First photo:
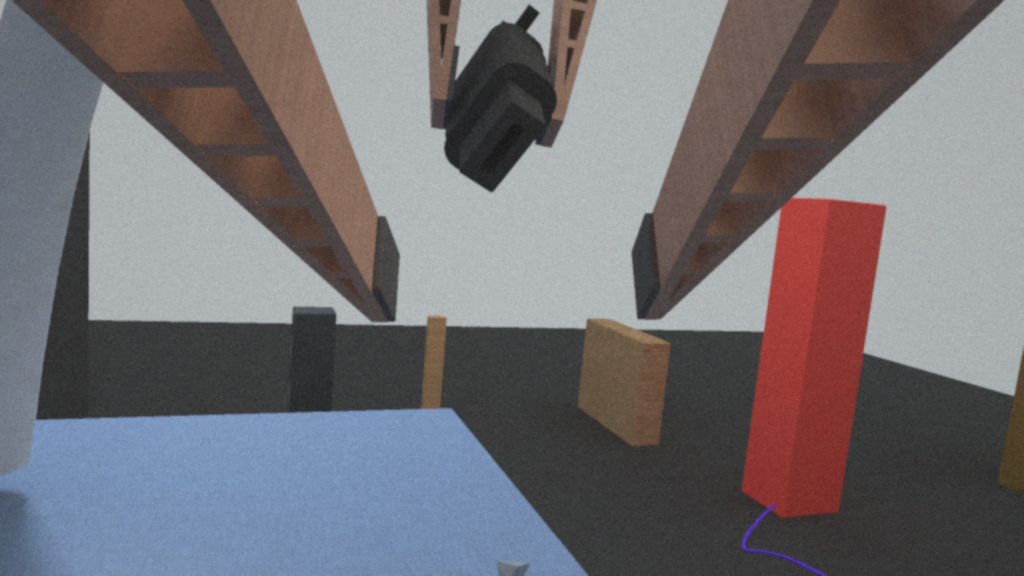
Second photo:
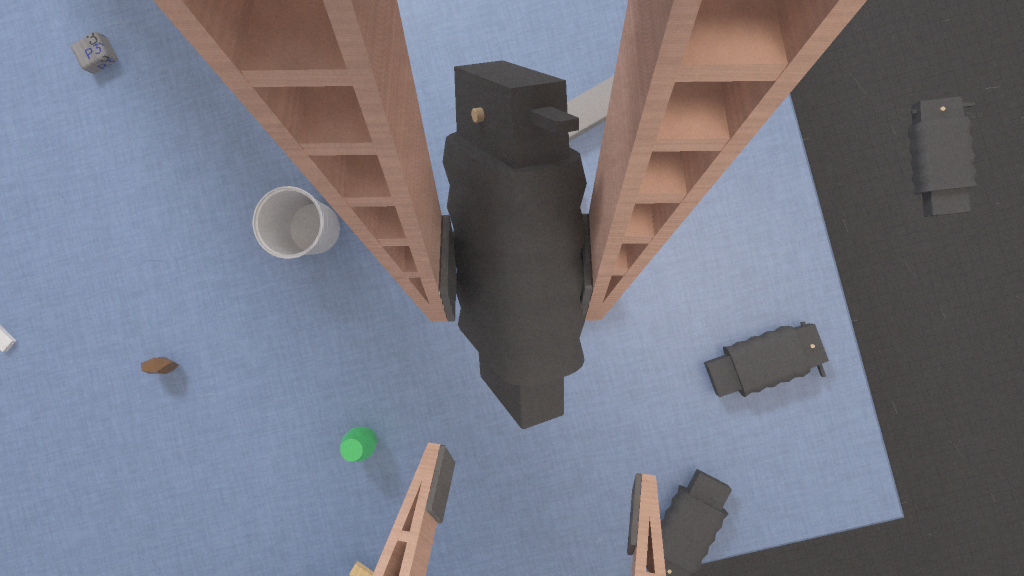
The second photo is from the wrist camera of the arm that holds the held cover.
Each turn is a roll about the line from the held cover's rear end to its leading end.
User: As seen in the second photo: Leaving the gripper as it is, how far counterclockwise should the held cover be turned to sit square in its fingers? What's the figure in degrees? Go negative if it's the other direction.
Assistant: -26.2
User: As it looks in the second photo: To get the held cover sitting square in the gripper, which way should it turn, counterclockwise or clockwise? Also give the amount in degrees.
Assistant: clockwise, 26.2 deg
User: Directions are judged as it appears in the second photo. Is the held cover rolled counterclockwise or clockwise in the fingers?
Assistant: counterclockwise
